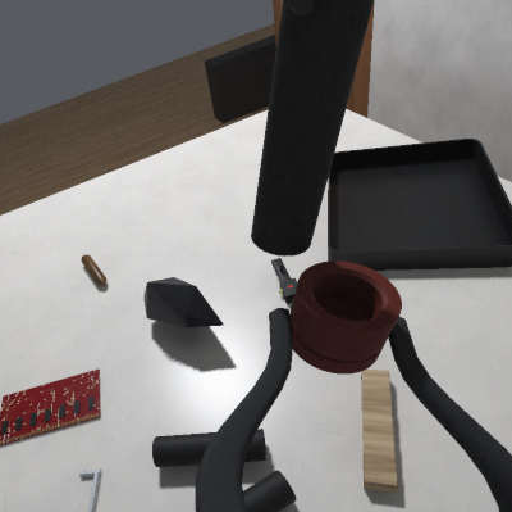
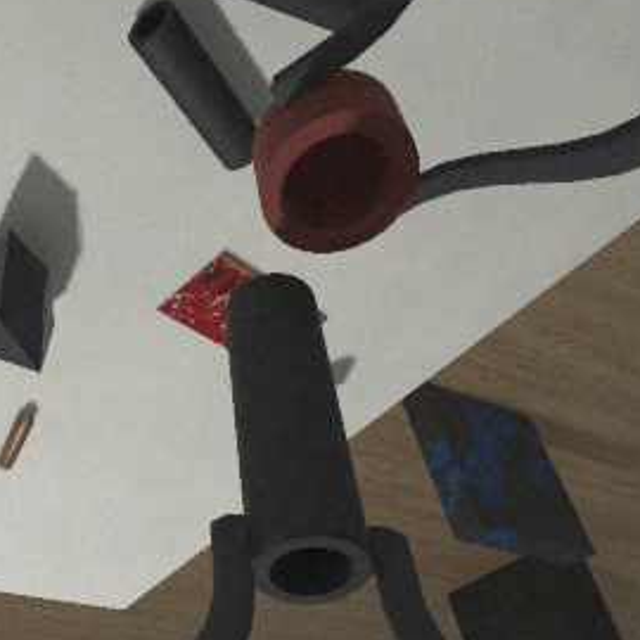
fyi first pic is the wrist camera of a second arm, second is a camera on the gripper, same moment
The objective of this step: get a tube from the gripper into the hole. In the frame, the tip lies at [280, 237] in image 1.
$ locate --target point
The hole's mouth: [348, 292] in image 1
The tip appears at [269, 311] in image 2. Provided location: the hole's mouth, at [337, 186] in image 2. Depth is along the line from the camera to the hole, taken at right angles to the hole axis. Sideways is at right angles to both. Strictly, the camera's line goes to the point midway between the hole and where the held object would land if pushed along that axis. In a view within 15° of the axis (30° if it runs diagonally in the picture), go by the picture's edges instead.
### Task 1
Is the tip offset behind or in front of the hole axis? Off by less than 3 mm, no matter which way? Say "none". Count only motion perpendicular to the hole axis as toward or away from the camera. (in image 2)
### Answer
behind
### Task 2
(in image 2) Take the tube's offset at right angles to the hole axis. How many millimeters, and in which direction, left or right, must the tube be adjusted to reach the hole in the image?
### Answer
21 mm, right
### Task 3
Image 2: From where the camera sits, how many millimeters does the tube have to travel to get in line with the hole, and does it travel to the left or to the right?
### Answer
21 mm, to the right
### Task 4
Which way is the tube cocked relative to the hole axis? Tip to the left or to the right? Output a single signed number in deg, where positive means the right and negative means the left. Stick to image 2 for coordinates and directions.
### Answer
0
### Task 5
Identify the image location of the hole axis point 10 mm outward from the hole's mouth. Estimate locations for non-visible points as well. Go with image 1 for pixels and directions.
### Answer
[356, 270]
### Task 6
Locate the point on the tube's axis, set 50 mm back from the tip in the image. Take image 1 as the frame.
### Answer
[307, 100]
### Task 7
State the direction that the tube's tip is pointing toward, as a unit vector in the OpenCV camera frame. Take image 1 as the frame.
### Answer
[-0.02, 0.71, 0.70]
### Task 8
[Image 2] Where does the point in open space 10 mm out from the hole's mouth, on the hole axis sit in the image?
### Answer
[344, 208]
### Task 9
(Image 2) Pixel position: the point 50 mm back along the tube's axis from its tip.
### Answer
[290, 445]
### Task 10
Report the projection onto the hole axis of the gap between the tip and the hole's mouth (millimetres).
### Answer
2 mm
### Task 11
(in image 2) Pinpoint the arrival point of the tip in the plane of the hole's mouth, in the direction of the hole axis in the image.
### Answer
[269, 307]
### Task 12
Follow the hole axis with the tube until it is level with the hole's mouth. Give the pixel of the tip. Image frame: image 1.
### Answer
[280, 241]
